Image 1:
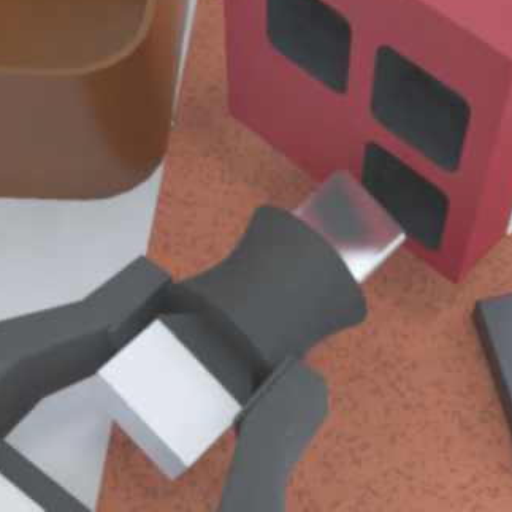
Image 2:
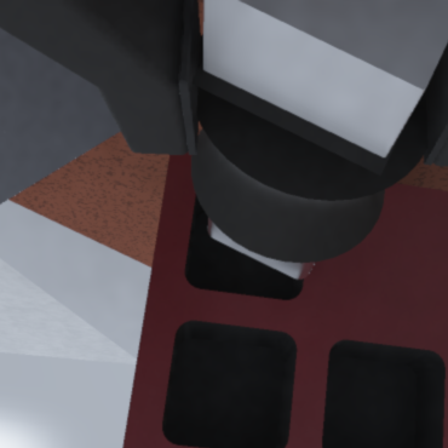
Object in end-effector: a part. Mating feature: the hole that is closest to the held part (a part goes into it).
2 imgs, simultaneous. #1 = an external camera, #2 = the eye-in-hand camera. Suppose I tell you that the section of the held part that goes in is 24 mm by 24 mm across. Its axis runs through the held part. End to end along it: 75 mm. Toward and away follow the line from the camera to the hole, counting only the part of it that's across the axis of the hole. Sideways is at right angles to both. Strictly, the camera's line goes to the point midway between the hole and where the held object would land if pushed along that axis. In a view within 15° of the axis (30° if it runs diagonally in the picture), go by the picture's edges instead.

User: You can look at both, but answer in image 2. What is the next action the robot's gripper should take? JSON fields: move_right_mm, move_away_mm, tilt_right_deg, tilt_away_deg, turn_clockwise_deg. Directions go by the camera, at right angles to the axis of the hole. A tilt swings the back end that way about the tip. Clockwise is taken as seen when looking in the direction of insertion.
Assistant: {"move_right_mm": -4.5, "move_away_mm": -3.6, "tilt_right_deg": 1, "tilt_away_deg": 0, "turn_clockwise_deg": -20}

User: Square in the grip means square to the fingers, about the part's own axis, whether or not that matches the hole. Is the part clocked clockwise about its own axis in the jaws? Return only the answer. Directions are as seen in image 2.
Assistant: Yes
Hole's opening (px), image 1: (402, 197)
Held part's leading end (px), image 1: (361, 216)
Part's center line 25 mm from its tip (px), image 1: (294, 279)
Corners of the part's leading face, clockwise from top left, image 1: (343, 167), (408, 233), (377, 262), (317, 200)
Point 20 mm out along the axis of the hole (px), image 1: (350, 245)
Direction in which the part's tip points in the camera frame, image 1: [0.61, -0.57, 0.55]
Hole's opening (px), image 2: (249, 238)
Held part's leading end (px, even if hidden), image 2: (277, 214)
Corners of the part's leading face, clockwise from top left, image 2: (253, 150), (344, 194), (302, 281), (207, 234)
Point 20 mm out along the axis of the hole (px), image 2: (257, 205)
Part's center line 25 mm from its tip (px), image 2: (292, 163)
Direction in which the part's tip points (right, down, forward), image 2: [-0.12, 0.27, 0.96]
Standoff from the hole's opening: 10.1 mm
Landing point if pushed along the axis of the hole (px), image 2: (271, 230)
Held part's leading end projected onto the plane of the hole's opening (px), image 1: (386, 193)

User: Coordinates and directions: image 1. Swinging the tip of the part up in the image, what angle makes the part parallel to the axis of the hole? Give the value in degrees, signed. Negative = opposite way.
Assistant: -1
